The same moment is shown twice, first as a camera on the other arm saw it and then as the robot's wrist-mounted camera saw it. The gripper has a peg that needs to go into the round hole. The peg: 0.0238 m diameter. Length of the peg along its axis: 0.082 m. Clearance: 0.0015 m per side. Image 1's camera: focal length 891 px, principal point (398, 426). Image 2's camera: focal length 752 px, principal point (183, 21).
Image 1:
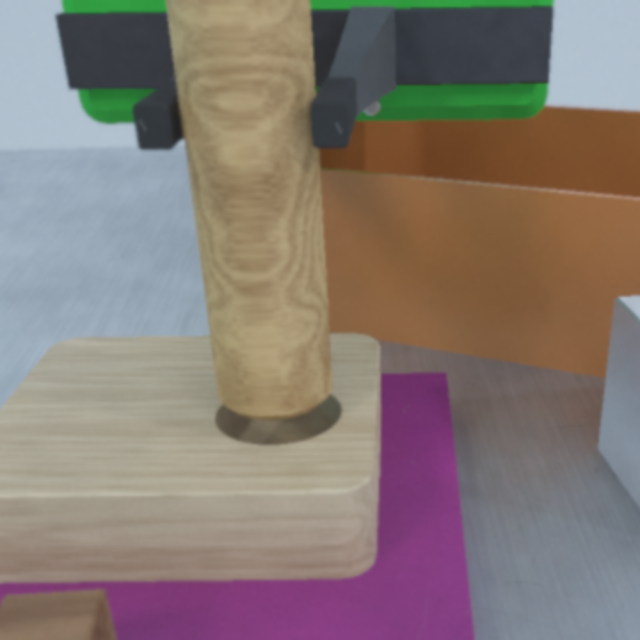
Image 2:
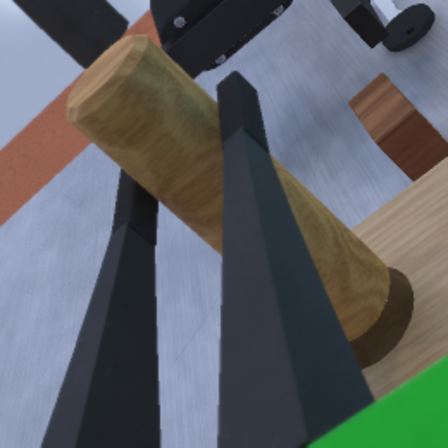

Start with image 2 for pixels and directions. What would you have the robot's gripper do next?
It's lined up and straight, so push it straight in.
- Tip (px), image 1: (276, 396)
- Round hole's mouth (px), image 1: (278, 412)
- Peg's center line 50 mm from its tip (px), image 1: (253, 151)
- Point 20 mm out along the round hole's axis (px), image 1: (270, 325)
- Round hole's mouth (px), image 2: (365, 316)
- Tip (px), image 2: (353, 302)
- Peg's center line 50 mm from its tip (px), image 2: (207, 169)
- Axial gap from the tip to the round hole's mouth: 4.3 mm
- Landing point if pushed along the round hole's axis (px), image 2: (364, 313)
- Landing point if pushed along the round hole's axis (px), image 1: (278, 415)

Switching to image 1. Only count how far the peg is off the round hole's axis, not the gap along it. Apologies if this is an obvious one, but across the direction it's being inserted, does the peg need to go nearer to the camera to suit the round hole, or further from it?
further

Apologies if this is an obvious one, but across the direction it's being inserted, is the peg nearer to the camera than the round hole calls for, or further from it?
nearer
